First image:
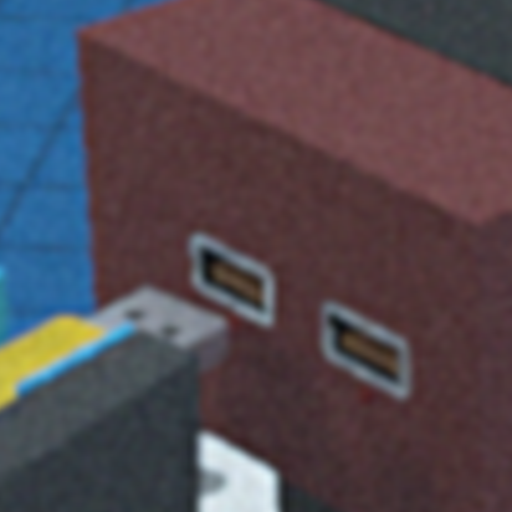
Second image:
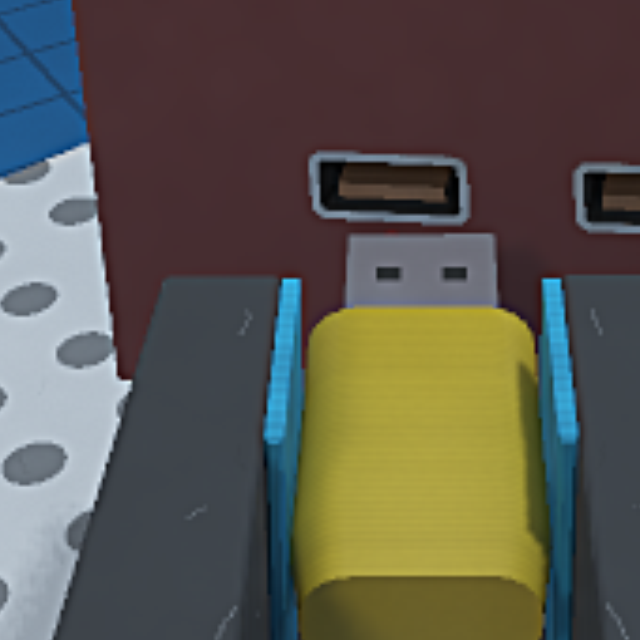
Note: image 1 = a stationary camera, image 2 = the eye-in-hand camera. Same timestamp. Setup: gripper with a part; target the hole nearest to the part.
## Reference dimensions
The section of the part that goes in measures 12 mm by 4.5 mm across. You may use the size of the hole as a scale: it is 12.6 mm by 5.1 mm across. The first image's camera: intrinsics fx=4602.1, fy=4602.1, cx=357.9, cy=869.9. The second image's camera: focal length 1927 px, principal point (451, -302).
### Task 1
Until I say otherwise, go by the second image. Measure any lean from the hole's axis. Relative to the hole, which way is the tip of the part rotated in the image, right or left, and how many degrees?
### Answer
Left, 11 degrees
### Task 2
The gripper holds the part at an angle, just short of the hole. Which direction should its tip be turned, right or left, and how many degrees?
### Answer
Right, 11 degrees
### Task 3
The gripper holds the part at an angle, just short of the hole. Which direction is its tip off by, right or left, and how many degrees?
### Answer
Left, 11 degrees
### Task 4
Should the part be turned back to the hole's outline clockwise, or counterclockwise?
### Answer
counterclockwise
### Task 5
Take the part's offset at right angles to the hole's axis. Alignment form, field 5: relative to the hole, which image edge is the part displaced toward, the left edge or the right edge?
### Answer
Right edge
